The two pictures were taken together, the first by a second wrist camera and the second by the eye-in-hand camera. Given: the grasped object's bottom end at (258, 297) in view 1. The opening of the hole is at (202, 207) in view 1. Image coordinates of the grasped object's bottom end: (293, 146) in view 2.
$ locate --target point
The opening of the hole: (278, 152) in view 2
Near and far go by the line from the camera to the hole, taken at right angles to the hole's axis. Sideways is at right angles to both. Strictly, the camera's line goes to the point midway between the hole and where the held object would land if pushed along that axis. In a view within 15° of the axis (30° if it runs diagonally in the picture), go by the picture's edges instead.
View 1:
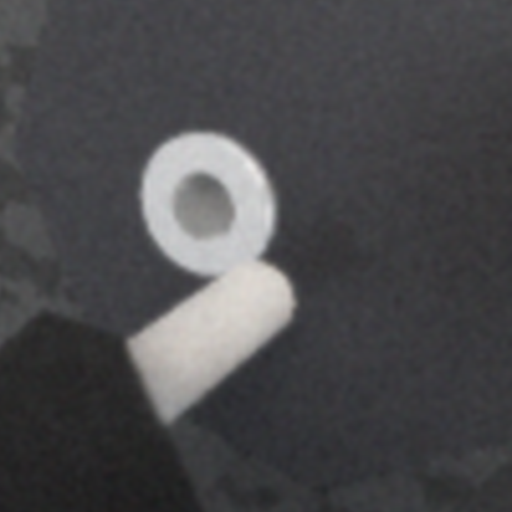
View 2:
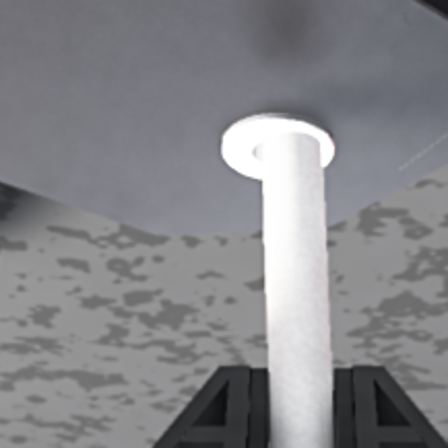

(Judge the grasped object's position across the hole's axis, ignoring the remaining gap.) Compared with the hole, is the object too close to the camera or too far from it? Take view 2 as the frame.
Too close
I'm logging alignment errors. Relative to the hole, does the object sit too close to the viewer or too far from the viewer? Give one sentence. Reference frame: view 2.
It sits too close to the viewer.
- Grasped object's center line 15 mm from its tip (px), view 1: (188, 351)
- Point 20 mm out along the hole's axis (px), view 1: (102, 258)
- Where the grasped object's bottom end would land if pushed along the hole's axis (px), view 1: (285, 278)
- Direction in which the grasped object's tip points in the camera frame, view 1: [0.41, -0.09, 0.91]
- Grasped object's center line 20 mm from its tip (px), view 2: (297, 277)
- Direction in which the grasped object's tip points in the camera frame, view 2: [-0.03, -0.94, 0.35]
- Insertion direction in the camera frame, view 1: [0.42, -0.07, 0.90]
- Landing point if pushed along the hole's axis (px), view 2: (292, 106)
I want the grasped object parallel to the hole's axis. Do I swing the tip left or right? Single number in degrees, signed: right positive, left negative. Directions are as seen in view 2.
1
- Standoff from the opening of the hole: 6.4 mm
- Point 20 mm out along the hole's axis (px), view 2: (279, 274)
